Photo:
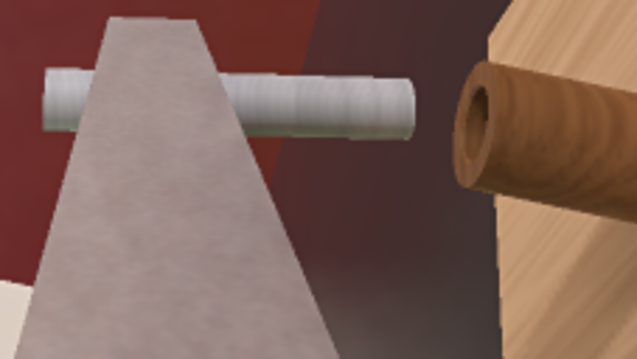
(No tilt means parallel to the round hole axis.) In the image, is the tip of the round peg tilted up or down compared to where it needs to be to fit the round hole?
up
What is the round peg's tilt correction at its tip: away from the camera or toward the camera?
The tip needs 2° toward the camera.
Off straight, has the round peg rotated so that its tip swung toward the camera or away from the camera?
Away from the camera
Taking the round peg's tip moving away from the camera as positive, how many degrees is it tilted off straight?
2°
